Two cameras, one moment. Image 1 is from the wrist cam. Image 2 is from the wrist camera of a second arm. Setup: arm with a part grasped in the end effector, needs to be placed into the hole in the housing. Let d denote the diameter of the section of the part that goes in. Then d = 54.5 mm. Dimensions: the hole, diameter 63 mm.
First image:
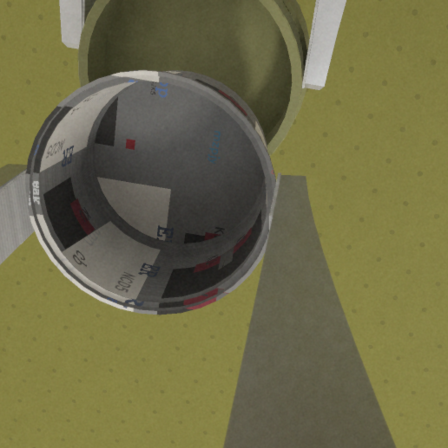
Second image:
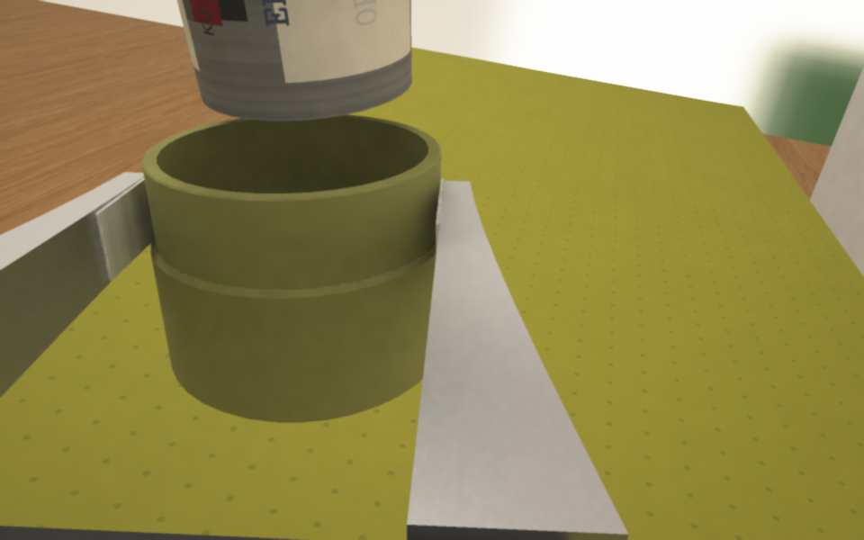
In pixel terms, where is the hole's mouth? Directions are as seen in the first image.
[189, 78]

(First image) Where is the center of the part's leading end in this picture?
[180, 161]

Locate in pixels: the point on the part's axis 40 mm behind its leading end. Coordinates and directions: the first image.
[157, 193]

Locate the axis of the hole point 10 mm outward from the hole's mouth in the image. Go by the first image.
[183, 84]

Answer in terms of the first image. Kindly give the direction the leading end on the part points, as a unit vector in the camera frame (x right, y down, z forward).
[-0.01, -0.34, 0.94]

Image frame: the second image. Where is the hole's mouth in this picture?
[296, 148]

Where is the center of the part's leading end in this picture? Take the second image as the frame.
[308, 84]

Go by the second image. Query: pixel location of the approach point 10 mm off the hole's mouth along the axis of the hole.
[293, 106]

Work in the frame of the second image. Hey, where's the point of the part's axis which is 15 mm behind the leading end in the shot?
[300, 25]

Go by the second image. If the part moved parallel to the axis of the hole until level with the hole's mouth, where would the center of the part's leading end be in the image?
[311, 123]

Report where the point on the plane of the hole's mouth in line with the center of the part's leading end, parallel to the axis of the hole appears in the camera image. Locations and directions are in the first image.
[186, 152]

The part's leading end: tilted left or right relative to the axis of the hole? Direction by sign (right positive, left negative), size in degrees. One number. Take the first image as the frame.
-3

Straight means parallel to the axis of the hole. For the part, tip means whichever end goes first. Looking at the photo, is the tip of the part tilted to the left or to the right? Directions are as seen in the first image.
To the left.

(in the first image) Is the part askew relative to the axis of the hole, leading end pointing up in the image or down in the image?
down

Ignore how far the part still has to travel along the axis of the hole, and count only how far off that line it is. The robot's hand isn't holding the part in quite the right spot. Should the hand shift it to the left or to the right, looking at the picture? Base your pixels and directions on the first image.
It should shift it to the right.

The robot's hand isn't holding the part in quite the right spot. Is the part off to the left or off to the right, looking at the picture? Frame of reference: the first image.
It's off to the left.

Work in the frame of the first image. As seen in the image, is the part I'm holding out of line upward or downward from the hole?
downward

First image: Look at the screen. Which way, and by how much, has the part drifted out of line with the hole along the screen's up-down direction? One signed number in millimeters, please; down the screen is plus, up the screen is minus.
+23.4 mm
